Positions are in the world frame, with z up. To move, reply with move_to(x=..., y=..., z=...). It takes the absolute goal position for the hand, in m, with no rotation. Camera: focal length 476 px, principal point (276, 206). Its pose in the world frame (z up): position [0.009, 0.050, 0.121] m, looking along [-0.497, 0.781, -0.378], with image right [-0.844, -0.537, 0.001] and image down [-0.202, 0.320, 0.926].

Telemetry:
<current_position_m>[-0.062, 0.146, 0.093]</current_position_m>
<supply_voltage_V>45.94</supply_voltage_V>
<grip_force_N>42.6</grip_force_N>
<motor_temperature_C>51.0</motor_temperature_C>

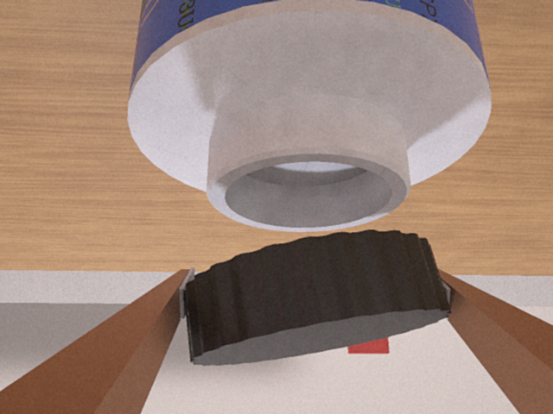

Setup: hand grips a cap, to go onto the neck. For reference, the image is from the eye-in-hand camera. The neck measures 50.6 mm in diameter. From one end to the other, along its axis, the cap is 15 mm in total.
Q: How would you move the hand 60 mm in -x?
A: move_to(x=-0.122, y=0.146, z=0.093)
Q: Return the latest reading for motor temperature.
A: 51.0 C
